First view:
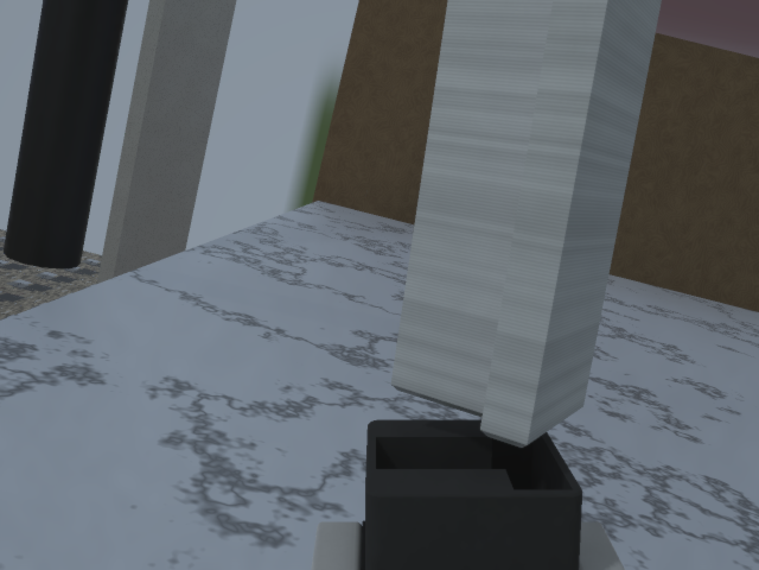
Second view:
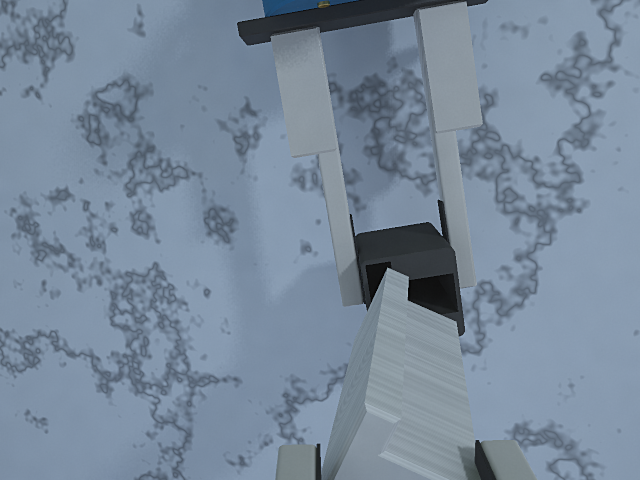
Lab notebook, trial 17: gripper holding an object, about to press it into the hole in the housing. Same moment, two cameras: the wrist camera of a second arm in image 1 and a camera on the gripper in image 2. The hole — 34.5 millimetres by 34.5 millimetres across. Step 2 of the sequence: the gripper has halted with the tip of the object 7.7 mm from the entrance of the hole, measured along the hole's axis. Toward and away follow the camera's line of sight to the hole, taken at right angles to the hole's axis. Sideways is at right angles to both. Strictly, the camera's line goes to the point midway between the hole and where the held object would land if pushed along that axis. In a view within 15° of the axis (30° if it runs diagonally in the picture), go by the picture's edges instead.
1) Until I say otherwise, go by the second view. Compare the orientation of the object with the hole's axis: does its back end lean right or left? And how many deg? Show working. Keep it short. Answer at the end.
Tip at [409, 320]
50 mm back along its center line: [407, 374]
If it were straight, that would be at [428, 371]
The difference has a component of 21.2 px left
At about 3.11 px/mm, that's 21.2 / 3.11 = 6.8 mm
Its back end leans asin(6.8 / 50) = 8° that way, so its tip points right
So: 8 degrees left

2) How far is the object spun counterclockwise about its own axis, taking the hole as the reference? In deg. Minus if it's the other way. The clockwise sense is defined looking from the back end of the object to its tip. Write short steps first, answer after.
Across its tip, its midline runs from [373, 304] to [445, 335]
Matched to the hole, that would run from [370, 324] to [448, 315]
So it's rolled about 32° clockwise
So: -32

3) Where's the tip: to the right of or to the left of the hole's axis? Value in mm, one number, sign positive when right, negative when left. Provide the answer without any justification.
-4.7

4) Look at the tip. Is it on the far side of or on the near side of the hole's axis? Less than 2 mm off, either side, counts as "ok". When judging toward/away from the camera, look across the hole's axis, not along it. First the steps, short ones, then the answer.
The second view: tip at [409, 320], hole at [413, 299]
The first view: tip at [478, 405], hole at [463, 452]
Let g be the gap along the axis, d the offset away from the second view's camera, and s the offset to the right in the second view
s ≈ -4.7 mm
In the second view it looks 6.9 mm out along the axis: 0.33 g + 0.95 d + 0.03 s = 6.9
In the first view it looks 9.4 mm out along the axis: 0.93 g + 0.35 d - 0.13 s = 9.4
Solving: g = 7.7 mm, d = 4.7 mm
So: far side
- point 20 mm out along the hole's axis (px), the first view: [465, 353]
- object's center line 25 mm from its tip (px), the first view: [498, 284]
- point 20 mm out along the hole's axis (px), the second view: [420, 315]
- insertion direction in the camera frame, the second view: [0.01, -0.21, 0.98]
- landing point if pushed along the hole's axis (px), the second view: [406, 313]
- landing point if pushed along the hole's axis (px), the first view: [477, 441]
